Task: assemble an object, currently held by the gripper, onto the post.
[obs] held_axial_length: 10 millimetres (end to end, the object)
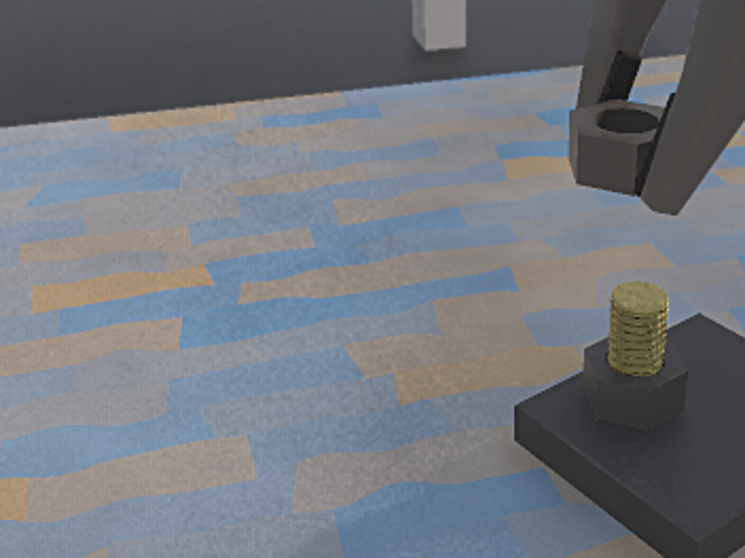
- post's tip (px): [639, 295]
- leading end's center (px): [623, 171]
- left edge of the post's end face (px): [611, 292]
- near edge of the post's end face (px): [639, 310]
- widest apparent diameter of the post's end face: 57 px
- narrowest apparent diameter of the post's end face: 29 px
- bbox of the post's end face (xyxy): [611, 280, 668, 310]
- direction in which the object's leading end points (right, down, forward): [0.00, 0.91, 0.42]
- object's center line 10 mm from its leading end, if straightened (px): [626, 121]
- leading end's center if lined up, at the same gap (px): [649, 160]
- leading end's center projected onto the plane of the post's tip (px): [614, 308]
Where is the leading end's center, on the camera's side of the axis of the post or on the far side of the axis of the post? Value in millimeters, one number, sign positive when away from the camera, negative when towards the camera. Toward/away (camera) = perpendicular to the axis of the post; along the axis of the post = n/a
-5.8
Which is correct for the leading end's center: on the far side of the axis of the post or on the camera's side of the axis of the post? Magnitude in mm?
camera's side, 5.8 mm
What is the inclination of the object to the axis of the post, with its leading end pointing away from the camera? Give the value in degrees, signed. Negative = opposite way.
0
